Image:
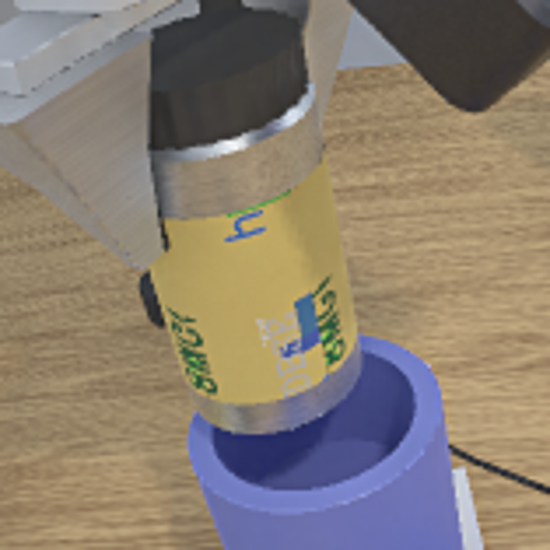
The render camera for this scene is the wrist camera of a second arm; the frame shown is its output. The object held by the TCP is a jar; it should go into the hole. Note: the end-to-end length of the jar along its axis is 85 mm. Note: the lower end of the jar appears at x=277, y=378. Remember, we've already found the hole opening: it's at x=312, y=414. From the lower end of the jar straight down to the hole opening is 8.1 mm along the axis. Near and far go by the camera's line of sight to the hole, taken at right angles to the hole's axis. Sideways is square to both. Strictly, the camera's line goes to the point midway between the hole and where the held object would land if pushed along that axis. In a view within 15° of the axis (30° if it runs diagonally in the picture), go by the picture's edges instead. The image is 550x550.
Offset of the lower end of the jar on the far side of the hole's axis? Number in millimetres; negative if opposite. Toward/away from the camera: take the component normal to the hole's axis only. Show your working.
Leading end at x=277, y=378, hole at x=312, y=414
Gap along the axis ≈ 8.1 mm
Pushed straight in, it lands at x=284, y=404
Its miss has a component of 17.8 px to the far side
Scale that way ≈ 2.69 px/mm
Offset = 17.8 / 2.69 = 6.6 mm
Answer: 6.6
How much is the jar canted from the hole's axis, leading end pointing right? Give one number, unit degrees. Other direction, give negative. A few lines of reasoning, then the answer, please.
Leading end at x=277, y=378
50 mm back along its center line: x=232, y=197
If it were straight, that would be at x=231, y=197
The difference has a component of 0.6 px right
At about 4.79 px/mm, that's 0.6 / 4.79 = 0.1 mm
Its rear end leans asin(0.1 / 50) = 0° that way
Answer: 0
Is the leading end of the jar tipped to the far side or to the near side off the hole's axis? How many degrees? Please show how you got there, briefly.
Leading end at x=277, y=378
50 mm back along its center line: x=232, y=197
If it were straight, that would be at x=231, y=197
The difference has a component of 0.2 px to the near side
At about 2.26 px/mm, that's 0.2 / 2.26 = 0.1 mm
Its rear end leans asin(0.1 / 50) = 0° that way
Answer: 0 degrees
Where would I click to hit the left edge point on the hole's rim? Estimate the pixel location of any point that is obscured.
x=212, y=442
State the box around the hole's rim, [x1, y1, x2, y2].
[212, 348, 415, 490]
